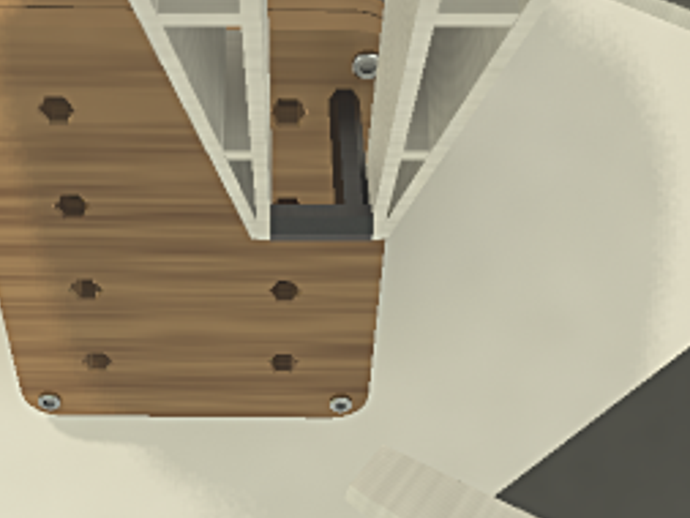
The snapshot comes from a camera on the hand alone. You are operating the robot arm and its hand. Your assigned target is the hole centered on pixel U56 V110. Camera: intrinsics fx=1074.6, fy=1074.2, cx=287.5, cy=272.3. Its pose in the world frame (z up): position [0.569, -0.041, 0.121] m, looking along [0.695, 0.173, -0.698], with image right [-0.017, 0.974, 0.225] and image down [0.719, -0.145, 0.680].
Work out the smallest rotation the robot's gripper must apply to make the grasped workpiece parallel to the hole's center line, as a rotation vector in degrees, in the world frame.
[0, 4, 1]
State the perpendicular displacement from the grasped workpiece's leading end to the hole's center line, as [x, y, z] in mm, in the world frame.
[3.0, -43.2, -9.9]
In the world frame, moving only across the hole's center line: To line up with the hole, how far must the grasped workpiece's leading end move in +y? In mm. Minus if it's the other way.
-43.2
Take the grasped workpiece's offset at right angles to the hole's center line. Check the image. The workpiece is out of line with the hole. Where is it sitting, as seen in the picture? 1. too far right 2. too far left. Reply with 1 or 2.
1
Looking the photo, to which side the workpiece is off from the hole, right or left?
Right
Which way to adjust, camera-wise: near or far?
Far.
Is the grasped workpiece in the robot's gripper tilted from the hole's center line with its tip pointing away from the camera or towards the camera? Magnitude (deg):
Away, 3.8°
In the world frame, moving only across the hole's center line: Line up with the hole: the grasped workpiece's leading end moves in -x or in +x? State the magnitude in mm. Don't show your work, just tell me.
+x, 3.0 mm
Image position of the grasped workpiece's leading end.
(343, 99)
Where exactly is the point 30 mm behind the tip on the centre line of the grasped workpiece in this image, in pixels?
(353, 217)
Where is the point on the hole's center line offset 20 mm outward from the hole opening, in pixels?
(34, 193)
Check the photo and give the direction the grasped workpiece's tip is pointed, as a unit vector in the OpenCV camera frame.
[0.00, -0.64, 0.76]
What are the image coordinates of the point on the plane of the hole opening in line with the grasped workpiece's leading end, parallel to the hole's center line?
(343, 98)
